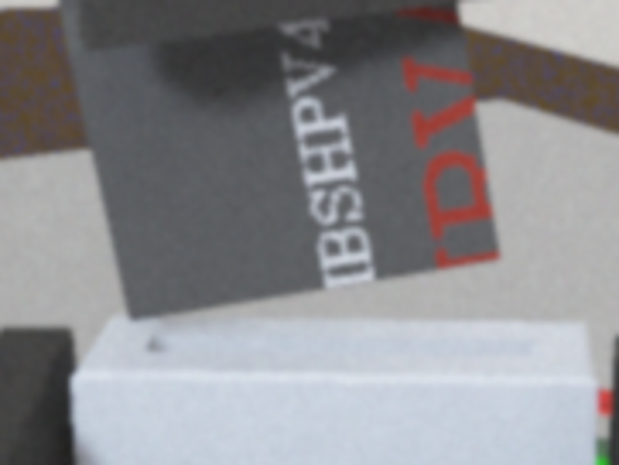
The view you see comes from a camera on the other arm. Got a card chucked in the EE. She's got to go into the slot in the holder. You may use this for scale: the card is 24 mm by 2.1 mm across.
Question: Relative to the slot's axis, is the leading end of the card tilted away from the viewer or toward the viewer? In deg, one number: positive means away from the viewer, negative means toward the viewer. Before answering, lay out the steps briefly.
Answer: If it were straight, the card would be seen about 71° from end-on
It's seen about 73° from end-on
Its back end leans 73 - 71 = 2° away from the viewer, so its leading end points toward the viewer
Answer: -2

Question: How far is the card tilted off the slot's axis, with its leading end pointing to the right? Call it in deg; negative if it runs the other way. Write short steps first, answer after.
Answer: Leading end at (316, 286)
10 mm back along its center line: (287, 137)
If it were straight, that would be at (314, 136)
The difference has a component of 27.1 px to the left
At about 16.03 px/mm, that's 27.1 / 16.03 = 1.7 mm
Its back end leans asin(1.7 / 10) = 10° that way, so its leading end points to the right
Answer: 10

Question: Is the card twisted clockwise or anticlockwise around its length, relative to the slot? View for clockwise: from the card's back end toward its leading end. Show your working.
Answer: Across its leading end, its midline runs from (132, 317) to (500, 256)
Matched to the slot, that would run from (133, 314) to (500, 258)
So it's rolled about 3° anticlockwise
Answer: anticlockwise

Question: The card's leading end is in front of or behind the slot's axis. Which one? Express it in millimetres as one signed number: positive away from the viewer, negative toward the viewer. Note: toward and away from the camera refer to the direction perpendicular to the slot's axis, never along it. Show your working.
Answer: Leading end at (316, 286), slot at (342, 345)
Gap along the axis ≈ 3.3 mm
Pushed straight in, it lands at (317, 334)
Its miss has a component of 11.4 px away from the viewer
Scale that way ≈ 5.72 px/mm
Offset = 11.4 / 5.72 = 2.0 mm
Answer: 2.0

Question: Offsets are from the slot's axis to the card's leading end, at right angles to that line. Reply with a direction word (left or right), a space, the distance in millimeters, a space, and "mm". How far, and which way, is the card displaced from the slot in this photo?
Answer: left 1.6 mm

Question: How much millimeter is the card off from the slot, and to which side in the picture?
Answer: 1.6 mm to the left

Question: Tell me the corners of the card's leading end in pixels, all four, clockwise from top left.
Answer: (135, 312), (499, 251), (501, 260), (129, 323)

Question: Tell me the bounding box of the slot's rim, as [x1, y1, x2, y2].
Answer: [143, 335, 536, 356]

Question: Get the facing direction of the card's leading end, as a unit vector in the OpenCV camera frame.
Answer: [0.16, 0.96, 0.22]

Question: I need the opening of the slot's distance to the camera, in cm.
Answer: 10.0 cm

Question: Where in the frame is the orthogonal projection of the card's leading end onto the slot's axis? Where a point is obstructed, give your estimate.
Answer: (342, 296)

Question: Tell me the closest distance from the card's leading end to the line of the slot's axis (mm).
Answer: 2.6 mm
